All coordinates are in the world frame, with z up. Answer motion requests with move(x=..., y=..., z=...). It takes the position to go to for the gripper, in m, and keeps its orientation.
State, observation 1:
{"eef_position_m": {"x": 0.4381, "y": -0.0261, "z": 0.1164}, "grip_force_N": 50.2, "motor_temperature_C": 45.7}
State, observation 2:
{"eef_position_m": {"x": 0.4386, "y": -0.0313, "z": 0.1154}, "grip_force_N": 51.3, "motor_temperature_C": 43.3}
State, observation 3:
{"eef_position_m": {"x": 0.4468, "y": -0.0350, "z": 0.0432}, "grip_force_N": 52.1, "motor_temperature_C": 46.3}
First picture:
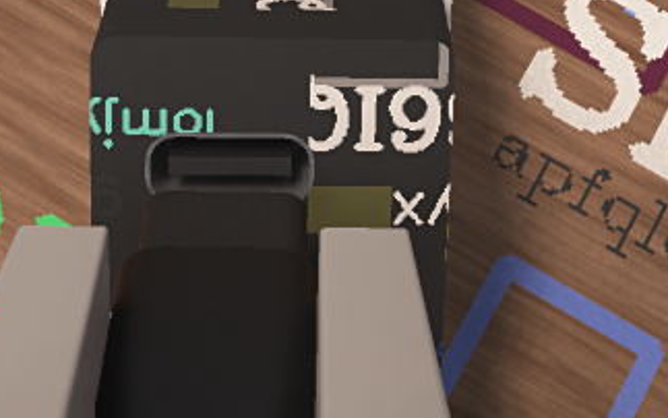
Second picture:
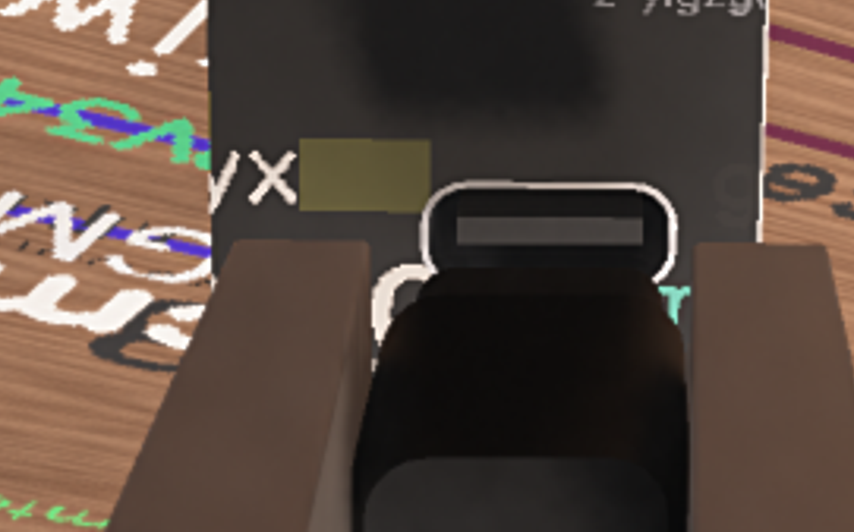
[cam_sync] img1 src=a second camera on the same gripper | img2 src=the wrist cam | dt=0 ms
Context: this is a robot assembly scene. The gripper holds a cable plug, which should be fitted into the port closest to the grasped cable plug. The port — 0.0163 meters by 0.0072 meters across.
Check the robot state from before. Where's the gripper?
{"x": 0.4468, "y": -0.0350, "z": 0.0432}
